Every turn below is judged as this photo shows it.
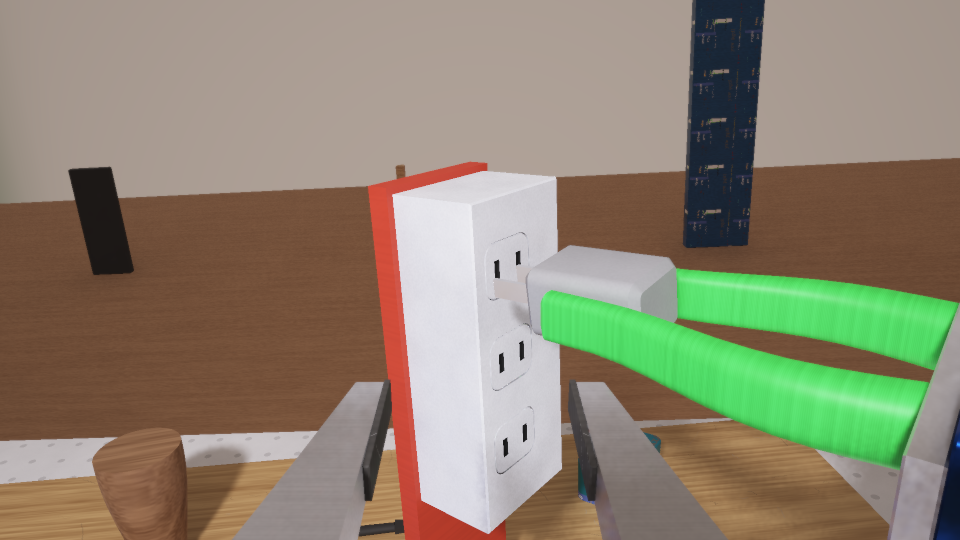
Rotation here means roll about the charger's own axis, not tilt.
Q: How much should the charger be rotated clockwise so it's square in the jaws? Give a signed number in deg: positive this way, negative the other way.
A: 5
